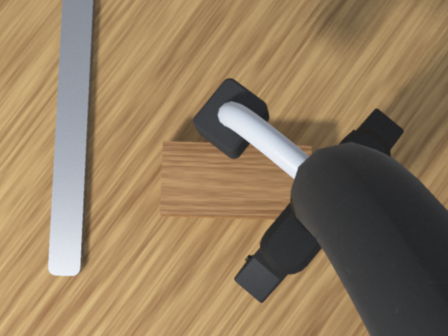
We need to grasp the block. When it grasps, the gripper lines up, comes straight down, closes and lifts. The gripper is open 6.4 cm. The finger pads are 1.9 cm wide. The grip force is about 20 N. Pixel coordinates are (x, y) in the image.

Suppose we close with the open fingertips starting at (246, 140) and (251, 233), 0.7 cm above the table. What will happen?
It's held firmly, and lifts cleanly.
